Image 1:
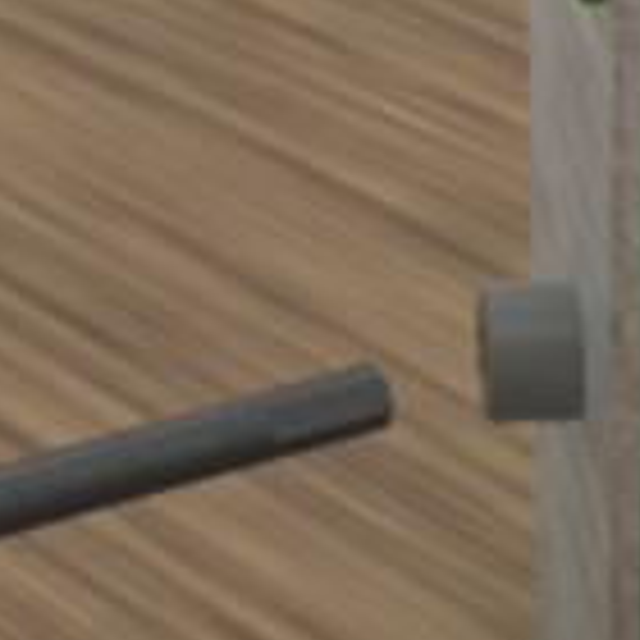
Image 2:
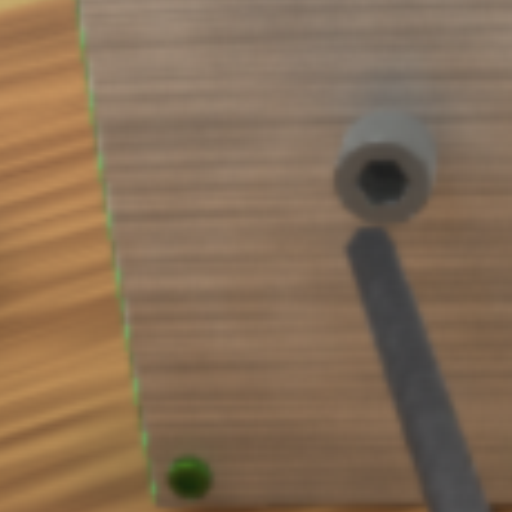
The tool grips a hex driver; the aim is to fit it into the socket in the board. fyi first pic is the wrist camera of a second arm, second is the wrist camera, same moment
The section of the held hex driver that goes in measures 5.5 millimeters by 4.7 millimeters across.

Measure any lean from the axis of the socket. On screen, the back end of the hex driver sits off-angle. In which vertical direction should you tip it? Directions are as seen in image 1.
Up

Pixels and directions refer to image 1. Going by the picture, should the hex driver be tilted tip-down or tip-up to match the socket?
tip-down

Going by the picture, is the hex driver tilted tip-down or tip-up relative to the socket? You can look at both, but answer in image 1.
tip-up

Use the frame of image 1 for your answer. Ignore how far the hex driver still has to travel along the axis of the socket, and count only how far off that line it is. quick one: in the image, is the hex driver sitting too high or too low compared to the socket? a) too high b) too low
b

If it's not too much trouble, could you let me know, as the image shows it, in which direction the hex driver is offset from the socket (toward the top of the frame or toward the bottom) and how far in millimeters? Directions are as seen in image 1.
Toward the bottom of the frame, 2.8 mm

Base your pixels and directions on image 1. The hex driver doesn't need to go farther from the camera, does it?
No, it doesn't.

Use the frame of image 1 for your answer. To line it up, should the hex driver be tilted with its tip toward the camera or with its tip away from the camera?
Tilt it 12° with its tip toward the camera.

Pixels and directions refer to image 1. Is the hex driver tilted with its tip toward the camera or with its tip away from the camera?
It's tilted 12° with its tip away from the camera.
